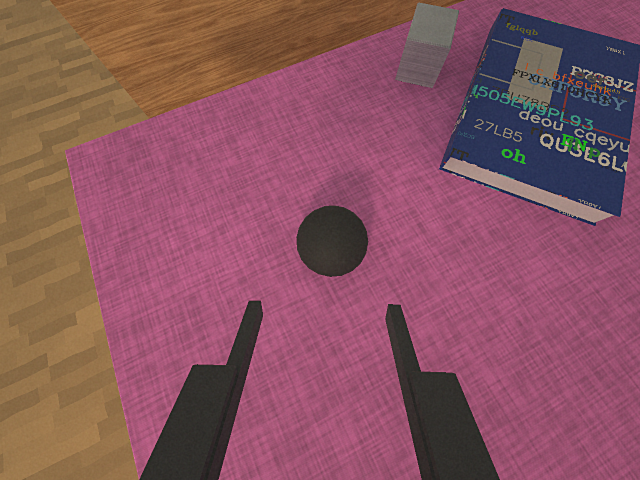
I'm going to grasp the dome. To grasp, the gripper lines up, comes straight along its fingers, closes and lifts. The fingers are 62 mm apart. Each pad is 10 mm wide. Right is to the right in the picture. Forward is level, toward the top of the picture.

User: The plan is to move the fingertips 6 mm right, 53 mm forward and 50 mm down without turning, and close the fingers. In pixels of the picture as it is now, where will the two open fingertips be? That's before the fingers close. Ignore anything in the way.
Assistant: (290, 238) and (374, 240)

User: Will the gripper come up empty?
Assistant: No.

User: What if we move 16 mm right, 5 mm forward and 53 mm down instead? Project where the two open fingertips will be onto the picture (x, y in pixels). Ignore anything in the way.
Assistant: (302, 305) and (391, 307)

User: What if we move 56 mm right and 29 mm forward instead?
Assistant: (370, 252) and (488, 254)
